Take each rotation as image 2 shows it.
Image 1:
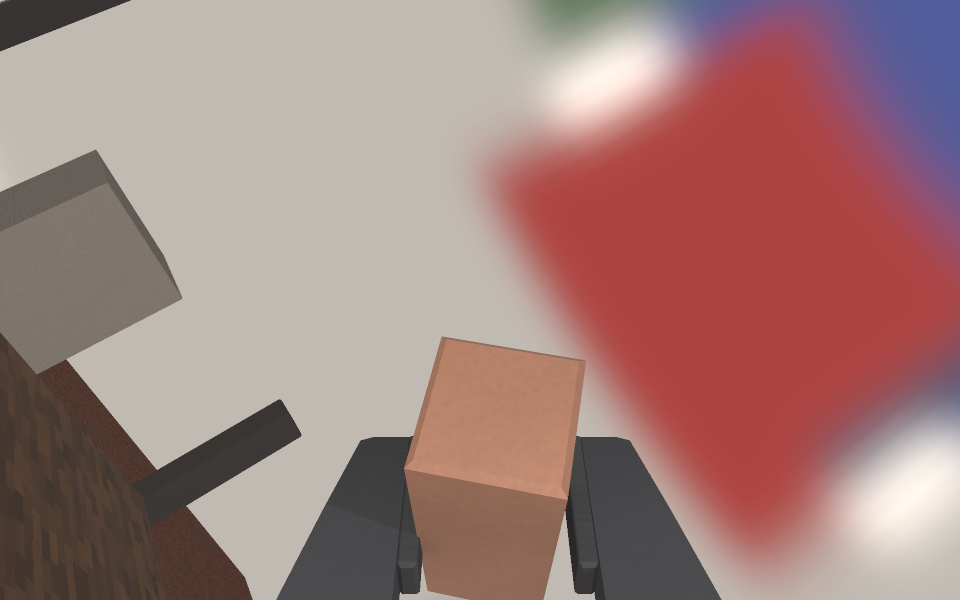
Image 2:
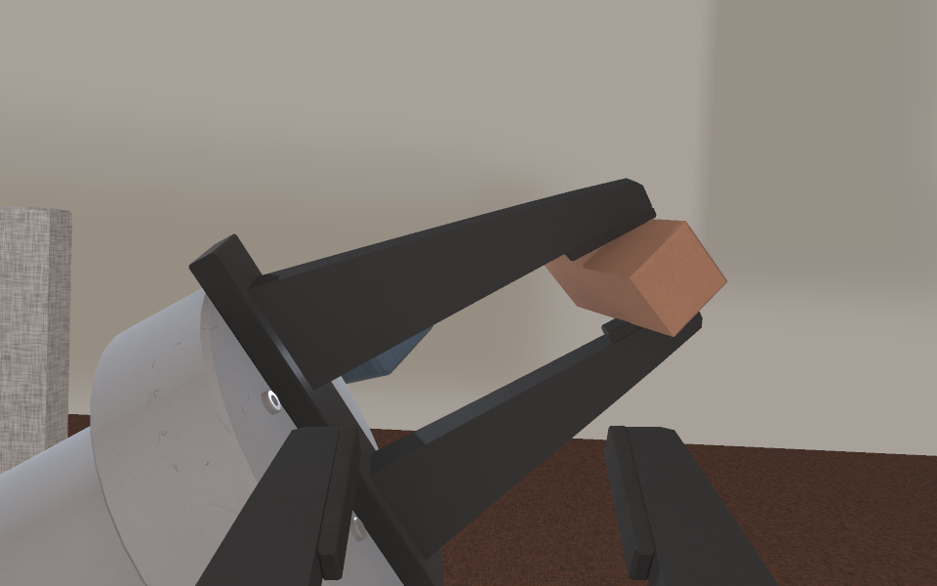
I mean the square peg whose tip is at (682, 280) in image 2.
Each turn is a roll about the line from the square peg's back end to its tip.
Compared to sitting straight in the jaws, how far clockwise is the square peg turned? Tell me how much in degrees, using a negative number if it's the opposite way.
-11
